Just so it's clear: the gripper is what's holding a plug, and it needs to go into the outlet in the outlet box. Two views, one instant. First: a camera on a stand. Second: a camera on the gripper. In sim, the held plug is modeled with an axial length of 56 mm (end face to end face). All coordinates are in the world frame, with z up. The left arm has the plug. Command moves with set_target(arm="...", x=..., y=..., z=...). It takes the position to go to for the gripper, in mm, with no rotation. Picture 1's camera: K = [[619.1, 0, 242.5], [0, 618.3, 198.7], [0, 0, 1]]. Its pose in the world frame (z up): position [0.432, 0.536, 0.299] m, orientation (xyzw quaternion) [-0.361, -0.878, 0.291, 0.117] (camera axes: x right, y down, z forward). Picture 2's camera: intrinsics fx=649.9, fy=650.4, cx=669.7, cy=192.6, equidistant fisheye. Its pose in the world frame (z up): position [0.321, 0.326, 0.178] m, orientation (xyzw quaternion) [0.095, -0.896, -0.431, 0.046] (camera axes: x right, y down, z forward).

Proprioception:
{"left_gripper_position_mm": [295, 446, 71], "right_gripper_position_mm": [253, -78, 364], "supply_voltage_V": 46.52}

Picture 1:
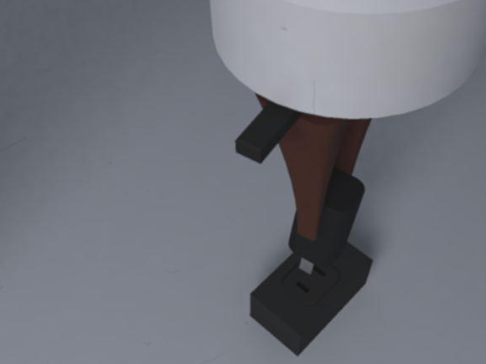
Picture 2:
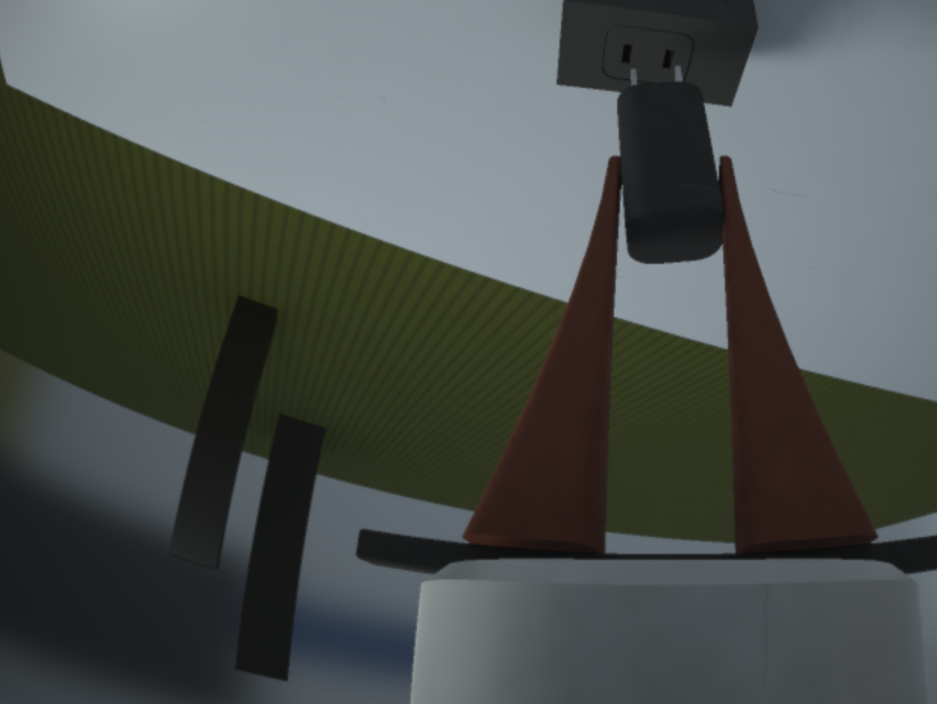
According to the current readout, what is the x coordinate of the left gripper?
295 mm
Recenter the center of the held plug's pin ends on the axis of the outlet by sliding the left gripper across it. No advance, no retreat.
set_target(arm="left", x=297, y=449, z=71)
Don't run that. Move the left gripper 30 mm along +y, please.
set_target(arm="left", x=295, y=476, z=71)
